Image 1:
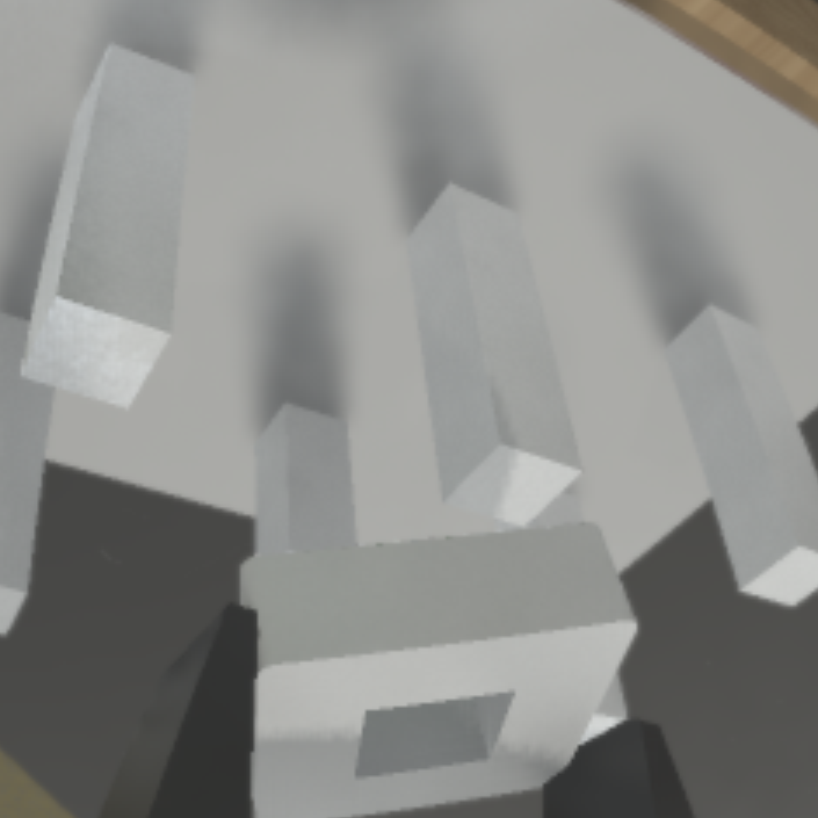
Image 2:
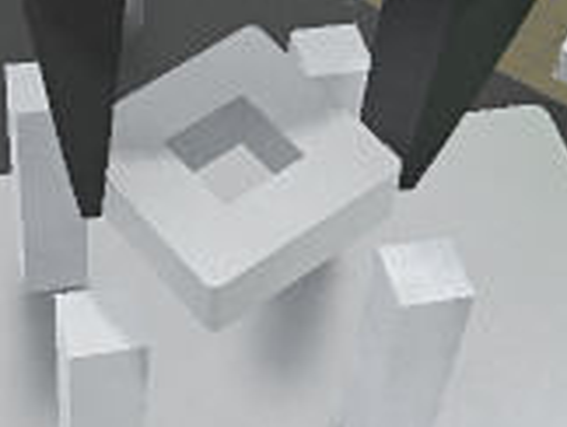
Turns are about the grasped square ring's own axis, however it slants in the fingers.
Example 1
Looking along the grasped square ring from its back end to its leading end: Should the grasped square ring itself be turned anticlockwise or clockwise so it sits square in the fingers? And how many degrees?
Clockwise, 25°

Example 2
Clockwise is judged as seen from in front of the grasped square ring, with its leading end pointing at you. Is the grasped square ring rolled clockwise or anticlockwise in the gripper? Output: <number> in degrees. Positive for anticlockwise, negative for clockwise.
-25

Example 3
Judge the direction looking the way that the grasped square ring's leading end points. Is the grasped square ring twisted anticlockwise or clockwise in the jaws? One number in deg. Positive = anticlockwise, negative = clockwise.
25
